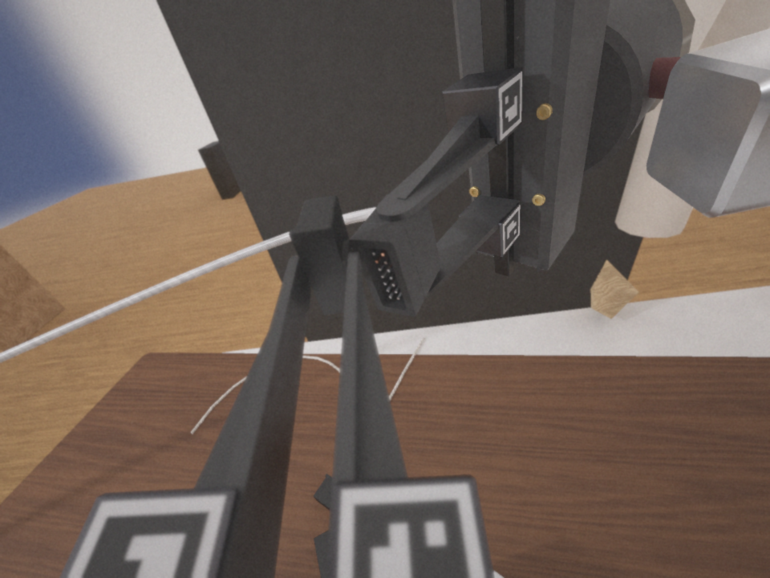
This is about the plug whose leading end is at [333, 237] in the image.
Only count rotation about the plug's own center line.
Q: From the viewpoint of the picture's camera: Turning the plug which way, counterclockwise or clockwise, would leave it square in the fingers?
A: clockwise
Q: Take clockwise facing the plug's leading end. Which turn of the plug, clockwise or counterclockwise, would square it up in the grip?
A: counterclockwise
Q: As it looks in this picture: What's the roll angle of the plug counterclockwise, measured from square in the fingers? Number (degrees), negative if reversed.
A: 6
